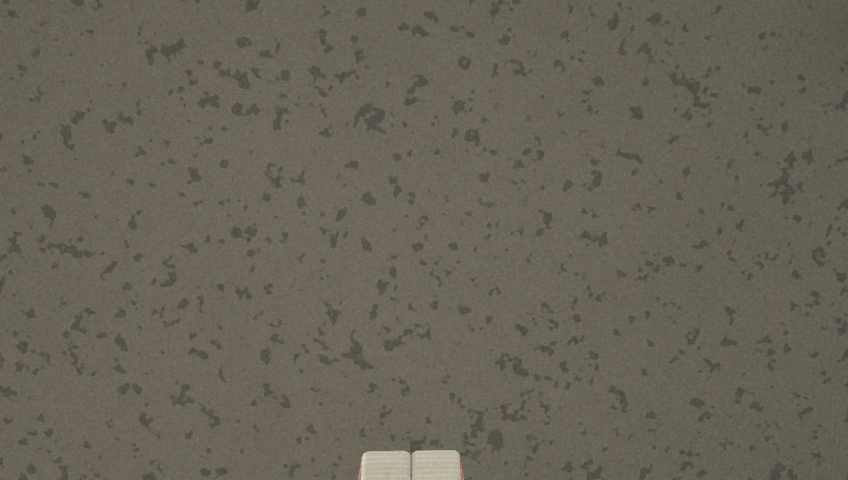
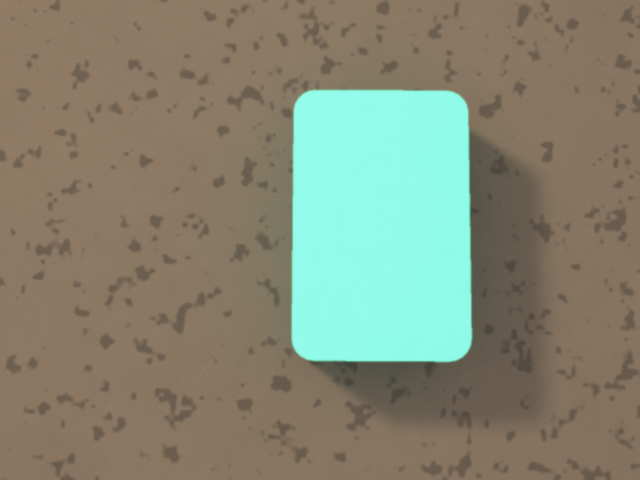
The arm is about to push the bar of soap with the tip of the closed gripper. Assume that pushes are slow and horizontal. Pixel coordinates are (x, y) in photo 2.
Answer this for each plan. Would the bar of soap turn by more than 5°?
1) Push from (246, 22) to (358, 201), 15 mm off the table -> No
